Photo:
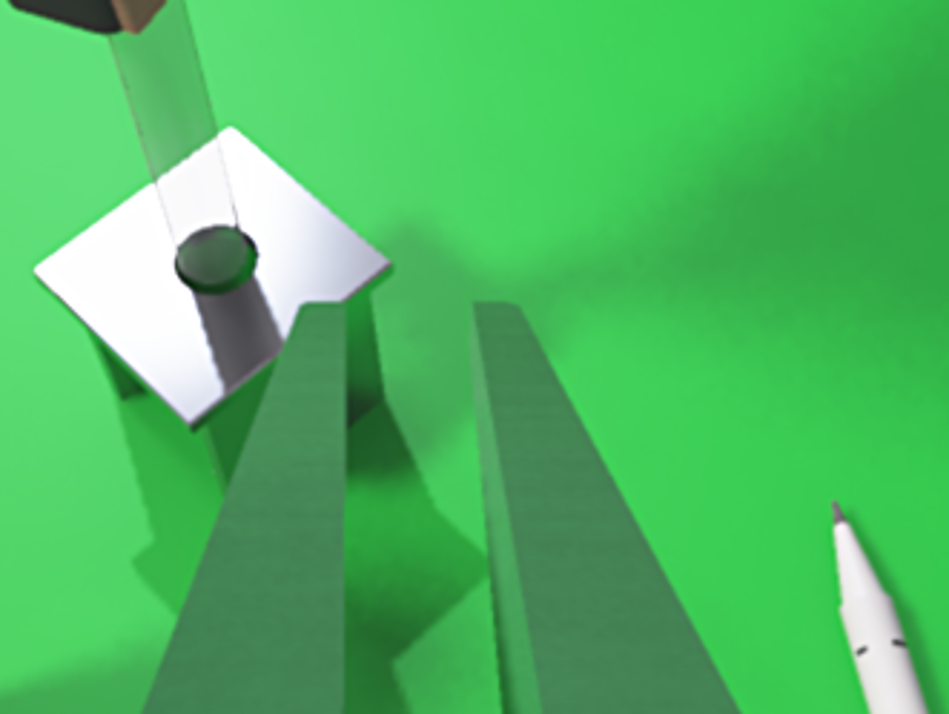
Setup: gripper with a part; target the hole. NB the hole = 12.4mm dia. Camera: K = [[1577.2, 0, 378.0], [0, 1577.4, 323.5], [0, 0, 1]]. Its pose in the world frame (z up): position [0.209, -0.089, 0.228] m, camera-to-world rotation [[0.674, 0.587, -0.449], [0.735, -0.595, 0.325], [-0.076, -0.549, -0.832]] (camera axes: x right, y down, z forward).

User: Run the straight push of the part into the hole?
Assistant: Yes. It's lined up and straight, so slide it straight in.
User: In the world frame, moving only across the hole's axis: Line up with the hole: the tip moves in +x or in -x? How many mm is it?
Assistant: 0.4 mm +x
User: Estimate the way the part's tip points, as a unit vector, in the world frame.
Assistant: [0.00, 0.00, -1.00]
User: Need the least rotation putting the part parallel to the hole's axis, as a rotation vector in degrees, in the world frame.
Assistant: [0, 0, 0]
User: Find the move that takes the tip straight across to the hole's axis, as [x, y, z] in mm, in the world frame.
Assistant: [0.4, 0.2, 0.0]
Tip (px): (213, 257)
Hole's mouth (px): (216, 259)
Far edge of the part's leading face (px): (206, 233)
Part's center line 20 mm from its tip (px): (189, 174)
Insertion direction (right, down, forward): [0.08, 0.55, 0.83]
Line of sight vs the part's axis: 37°
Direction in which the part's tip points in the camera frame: [0.08, 0.55, 0.83]
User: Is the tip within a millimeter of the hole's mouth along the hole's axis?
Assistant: Yes
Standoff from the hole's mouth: 0.2 mm
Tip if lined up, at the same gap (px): (215, 258)
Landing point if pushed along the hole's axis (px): (213, 258)
